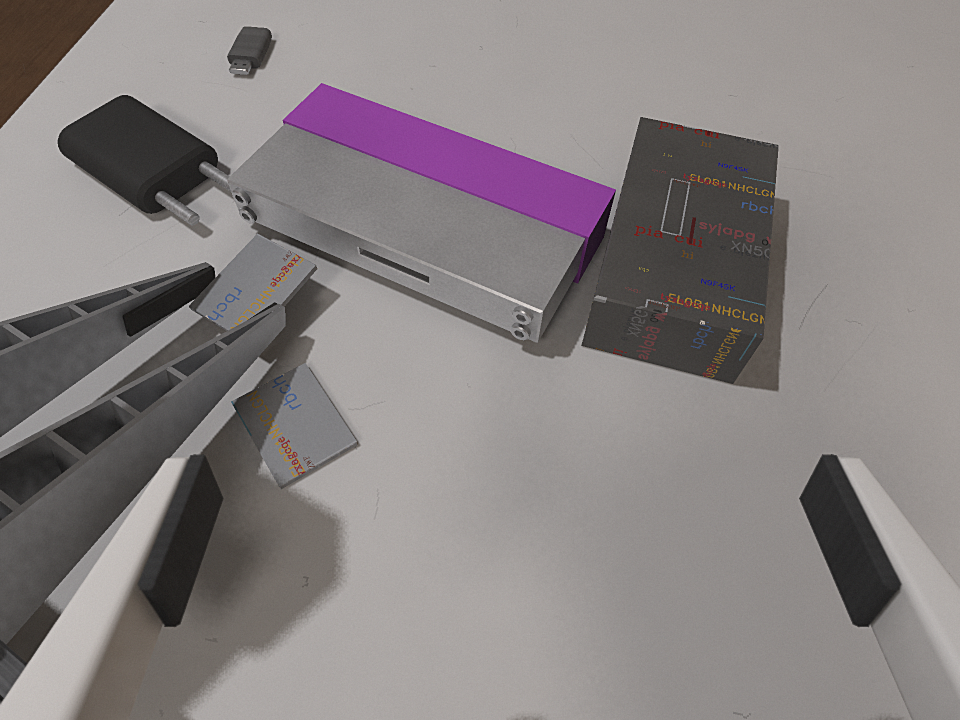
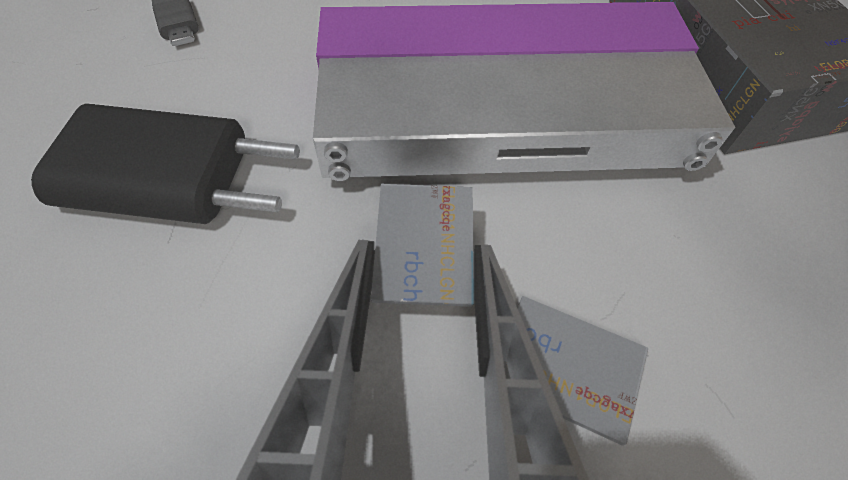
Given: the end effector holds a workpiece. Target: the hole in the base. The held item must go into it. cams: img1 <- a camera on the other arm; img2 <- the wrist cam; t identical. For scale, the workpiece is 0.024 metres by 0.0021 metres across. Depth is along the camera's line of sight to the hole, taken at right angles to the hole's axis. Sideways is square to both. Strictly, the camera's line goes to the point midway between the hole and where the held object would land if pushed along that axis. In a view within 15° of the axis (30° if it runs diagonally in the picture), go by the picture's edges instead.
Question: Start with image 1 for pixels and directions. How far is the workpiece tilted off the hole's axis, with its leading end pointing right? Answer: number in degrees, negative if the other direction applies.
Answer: 1
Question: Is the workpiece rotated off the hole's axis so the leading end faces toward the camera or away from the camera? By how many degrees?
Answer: toward, 8°
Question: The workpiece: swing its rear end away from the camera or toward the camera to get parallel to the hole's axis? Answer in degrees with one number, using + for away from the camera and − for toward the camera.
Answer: -8
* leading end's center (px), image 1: (287,250)
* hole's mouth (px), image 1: (393,265)
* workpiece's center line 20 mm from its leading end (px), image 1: (245,296)
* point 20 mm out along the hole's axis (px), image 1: (358,311)
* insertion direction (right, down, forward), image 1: [0.46, -0.74, 0.49]
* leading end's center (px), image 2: (426,187)
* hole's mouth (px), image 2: (544,153)
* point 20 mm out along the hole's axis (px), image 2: (558,212)
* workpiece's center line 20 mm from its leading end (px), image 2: (423,256)
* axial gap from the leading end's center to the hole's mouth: 9.9 mm
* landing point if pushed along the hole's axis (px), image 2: (424,158)
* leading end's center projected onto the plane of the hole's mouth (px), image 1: (305,230)
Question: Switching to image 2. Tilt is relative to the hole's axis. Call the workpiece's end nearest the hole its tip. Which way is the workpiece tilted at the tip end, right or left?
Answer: Right
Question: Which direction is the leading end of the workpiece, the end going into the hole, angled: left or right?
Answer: right
